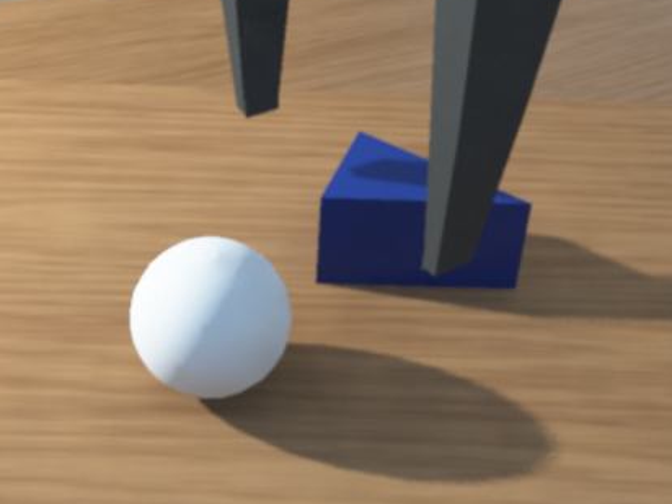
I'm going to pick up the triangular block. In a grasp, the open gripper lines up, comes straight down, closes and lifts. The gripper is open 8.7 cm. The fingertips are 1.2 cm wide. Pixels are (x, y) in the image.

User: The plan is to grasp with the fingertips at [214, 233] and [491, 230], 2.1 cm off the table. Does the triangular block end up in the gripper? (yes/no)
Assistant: no
